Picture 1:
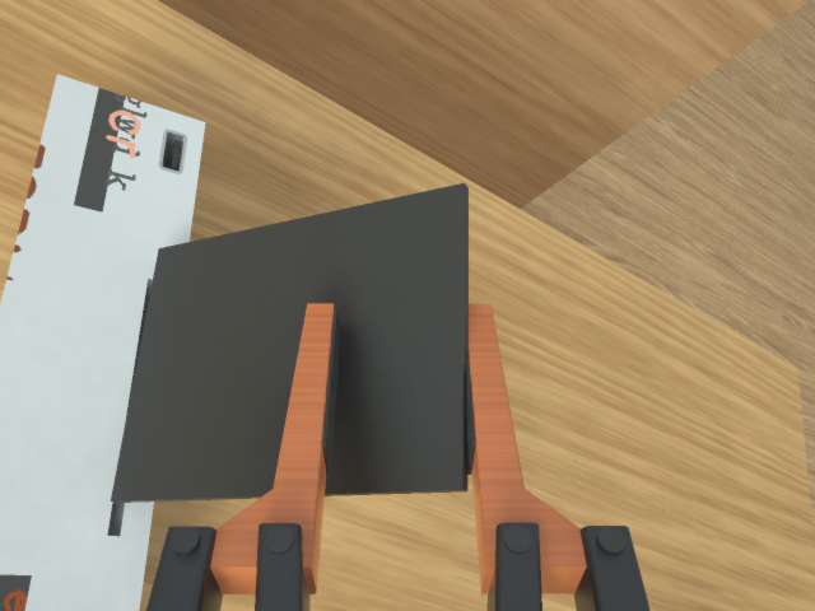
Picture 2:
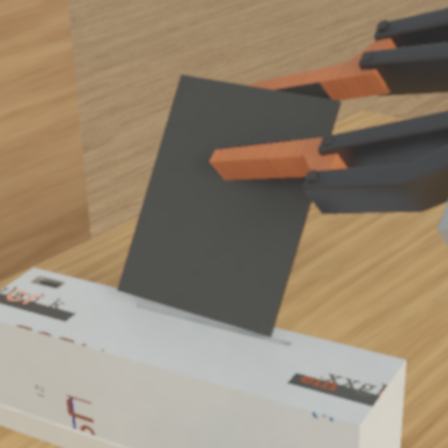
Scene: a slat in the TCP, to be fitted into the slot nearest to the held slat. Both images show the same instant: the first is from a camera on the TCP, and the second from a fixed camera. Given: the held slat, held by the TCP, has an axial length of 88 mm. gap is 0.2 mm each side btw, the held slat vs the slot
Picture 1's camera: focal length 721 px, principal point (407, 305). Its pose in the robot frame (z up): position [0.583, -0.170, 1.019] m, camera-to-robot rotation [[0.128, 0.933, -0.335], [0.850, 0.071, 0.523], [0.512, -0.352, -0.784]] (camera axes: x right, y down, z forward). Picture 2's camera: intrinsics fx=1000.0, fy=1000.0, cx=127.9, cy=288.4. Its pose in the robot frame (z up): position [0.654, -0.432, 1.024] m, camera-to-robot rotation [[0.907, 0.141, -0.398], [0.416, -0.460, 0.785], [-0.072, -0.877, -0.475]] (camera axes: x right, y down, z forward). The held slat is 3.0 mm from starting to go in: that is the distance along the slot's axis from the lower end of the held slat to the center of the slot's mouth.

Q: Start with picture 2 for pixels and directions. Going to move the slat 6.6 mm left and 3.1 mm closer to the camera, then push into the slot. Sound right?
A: No. That move goes the wrong way. Swing the slat's rear end 19.0 degrees left and 29.3 degrees closer to the camera, pivoting on its bottom. Shift the slat 6.6 mm right and 3.1 mm closer to the camera. Then guide it straight in.
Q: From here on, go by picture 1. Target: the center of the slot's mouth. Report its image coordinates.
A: (135, 398)
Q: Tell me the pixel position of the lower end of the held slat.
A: (139, 367)
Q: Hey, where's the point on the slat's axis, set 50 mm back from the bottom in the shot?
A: (306, 345)
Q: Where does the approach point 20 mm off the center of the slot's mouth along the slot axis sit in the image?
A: (153, 376)
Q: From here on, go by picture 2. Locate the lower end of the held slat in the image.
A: (190, 313)
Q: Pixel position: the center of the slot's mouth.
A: (208, 323)
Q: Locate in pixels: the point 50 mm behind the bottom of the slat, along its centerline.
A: (228, 185)
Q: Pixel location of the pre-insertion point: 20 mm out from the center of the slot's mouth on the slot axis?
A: (206, 276)
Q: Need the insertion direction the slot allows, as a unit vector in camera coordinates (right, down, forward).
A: [0.07, 0.88, 0.48]
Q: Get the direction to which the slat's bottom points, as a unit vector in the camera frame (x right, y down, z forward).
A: [-0.28, 0.96, 0.01]
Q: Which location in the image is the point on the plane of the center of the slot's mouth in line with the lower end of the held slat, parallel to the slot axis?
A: (191, 320)
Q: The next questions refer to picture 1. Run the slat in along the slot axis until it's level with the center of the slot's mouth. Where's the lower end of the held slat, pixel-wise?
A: (136, 370)
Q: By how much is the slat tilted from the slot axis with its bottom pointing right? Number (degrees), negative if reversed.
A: -34.4
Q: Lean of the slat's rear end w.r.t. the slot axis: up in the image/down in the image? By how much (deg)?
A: Down, 2.4 degrees
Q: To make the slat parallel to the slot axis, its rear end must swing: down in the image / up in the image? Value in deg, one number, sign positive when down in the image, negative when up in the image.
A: -2.4
